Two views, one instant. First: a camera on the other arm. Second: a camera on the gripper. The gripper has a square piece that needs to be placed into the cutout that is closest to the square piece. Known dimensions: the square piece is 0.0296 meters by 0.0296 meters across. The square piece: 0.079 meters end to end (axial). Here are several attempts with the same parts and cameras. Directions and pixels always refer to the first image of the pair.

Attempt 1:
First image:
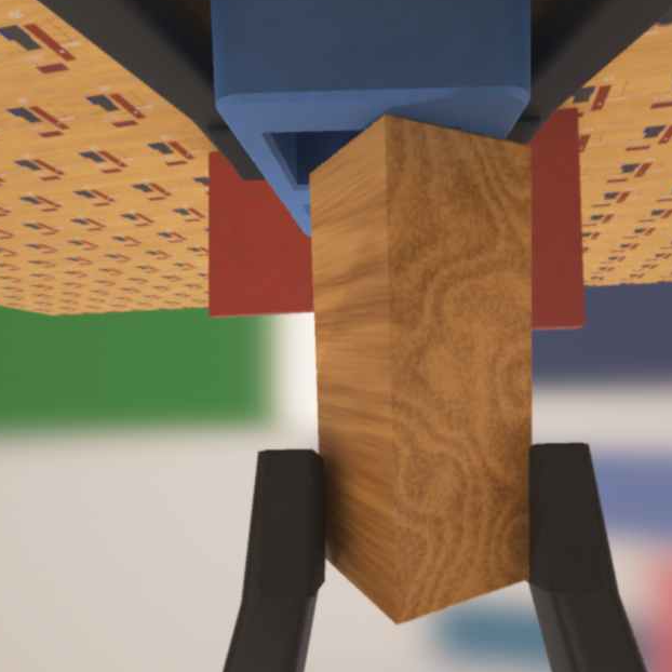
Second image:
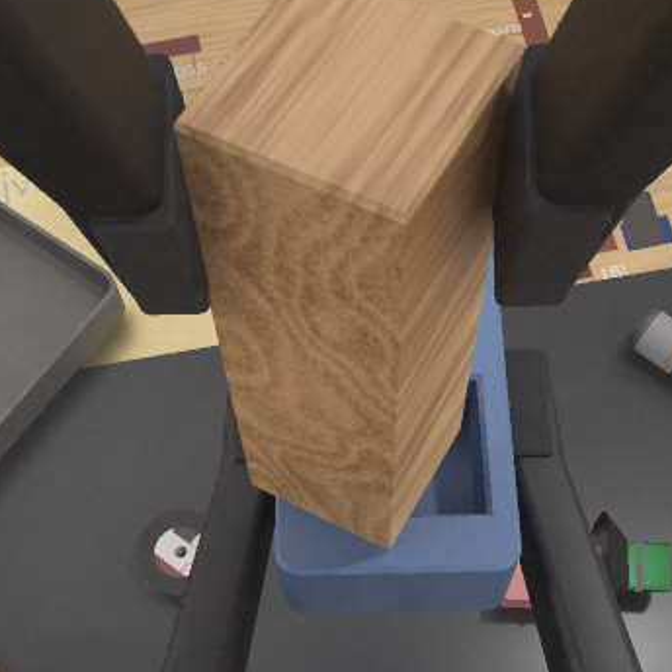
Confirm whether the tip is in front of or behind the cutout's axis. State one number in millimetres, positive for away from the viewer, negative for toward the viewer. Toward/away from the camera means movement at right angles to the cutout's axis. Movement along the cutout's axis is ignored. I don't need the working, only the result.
-2.9
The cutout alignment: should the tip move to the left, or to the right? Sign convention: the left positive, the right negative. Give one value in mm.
9.4
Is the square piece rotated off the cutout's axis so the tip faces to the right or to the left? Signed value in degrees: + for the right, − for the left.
0

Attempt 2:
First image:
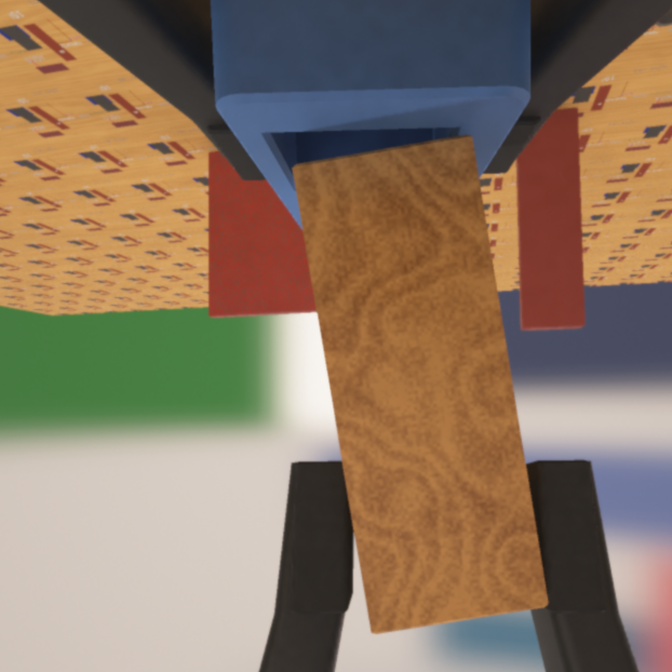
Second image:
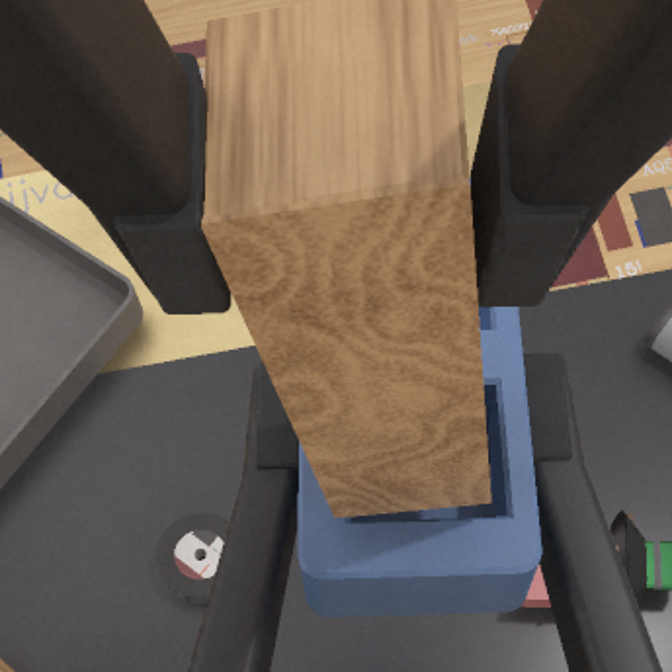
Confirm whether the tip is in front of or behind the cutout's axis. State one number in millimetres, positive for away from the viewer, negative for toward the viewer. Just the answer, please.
-0.7
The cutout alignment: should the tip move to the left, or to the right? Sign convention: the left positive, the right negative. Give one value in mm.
3.3
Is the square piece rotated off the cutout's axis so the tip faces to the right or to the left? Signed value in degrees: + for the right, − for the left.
-8

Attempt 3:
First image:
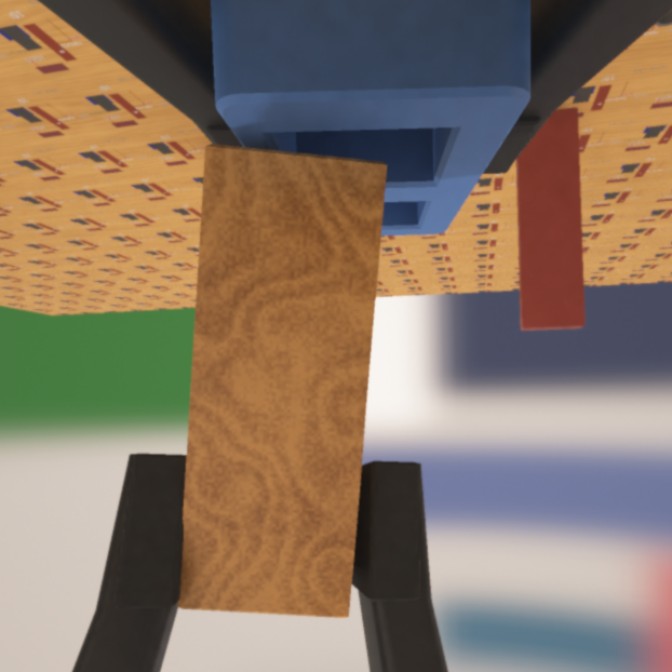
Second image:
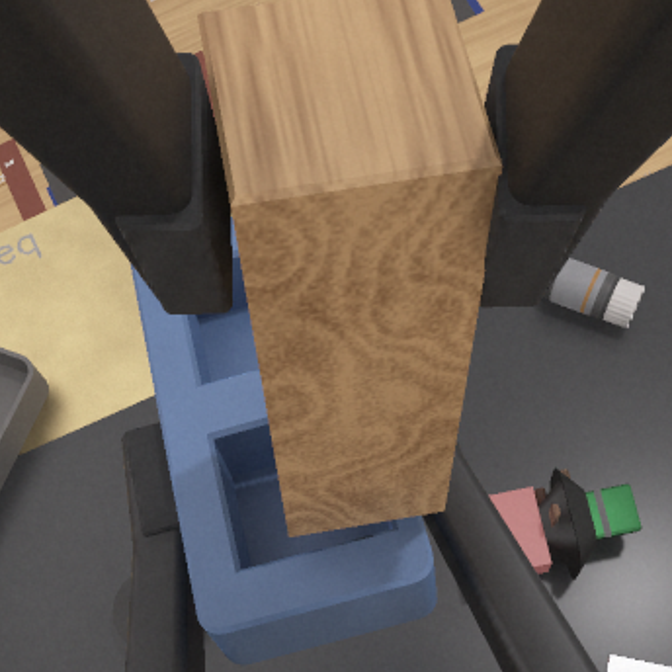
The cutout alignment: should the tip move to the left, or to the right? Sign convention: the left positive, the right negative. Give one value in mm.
-11.2
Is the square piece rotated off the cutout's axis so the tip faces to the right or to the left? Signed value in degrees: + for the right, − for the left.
6
